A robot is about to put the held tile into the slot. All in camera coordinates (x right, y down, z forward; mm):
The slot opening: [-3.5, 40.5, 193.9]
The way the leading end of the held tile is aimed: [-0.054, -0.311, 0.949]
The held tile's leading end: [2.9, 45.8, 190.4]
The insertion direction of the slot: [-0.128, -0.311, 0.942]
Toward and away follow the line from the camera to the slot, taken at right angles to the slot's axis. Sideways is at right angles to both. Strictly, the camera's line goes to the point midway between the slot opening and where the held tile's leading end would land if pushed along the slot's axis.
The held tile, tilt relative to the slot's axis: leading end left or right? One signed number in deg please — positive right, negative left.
4
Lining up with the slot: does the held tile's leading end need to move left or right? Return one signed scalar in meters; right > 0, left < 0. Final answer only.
-0.0048
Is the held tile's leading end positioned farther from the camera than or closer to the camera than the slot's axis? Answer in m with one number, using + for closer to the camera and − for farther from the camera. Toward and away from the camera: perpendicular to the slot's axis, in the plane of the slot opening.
-0.0049
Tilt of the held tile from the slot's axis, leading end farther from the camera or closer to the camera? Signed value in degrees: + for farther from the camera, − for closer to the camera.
1
